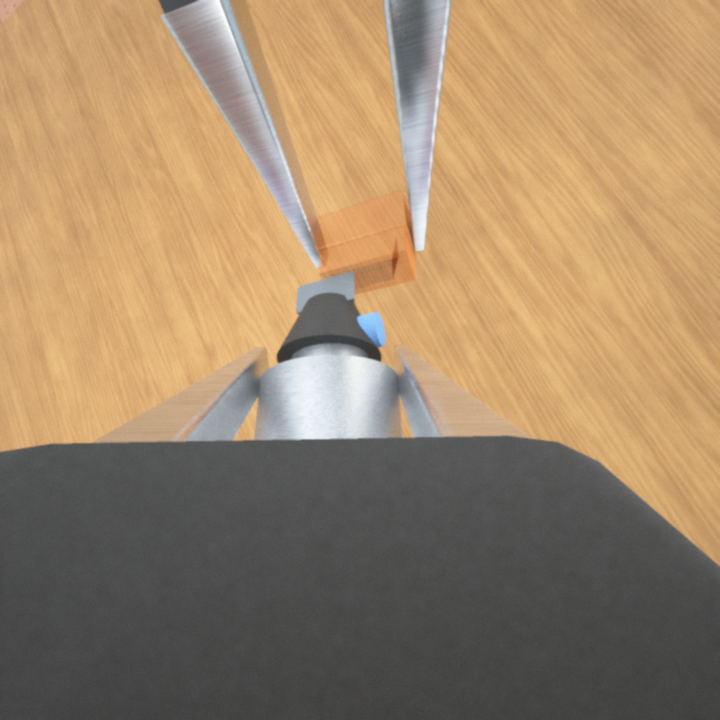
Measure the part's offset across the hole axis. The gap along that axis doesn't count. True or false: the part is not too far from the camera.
False

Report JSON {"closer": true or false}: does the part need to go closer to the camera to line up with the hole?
{"closer": true}

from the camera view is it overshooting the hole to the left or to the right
to the left
